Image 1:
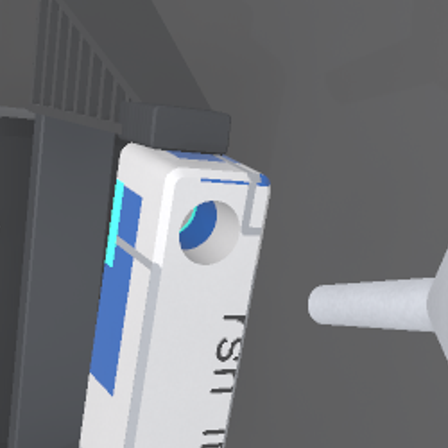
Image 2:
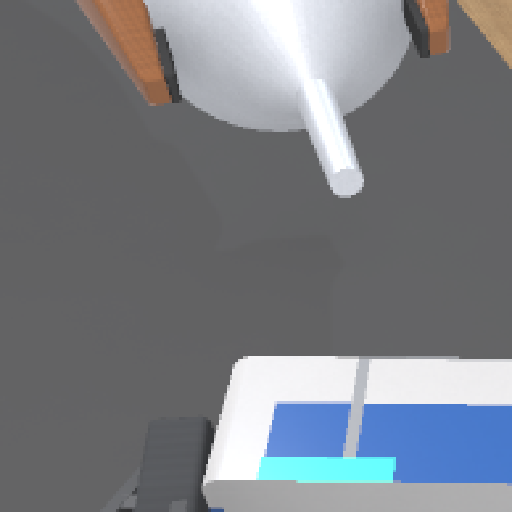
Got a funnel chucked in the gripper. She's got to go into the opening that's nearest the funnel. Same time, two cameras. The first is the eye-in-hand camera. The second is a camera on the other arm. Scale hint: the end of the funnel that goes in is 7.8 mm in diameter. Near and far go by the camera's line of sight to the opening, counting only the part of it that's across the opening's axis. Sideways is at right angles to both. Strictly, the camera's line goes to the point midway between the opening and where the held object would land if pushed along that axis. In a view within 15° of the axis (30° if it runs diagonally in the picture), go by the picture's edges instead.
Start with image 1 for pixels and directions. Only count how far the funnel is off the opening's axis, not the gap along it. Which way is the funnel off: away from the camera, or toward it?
toward

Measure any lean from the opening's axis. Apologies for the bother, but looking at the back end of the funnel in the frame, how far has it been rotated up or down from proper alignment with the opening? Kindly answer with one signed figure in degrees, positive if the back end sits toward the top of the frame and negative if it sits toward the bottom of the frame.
+17.9°

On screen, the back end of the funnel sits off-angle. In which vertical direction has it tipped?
Up
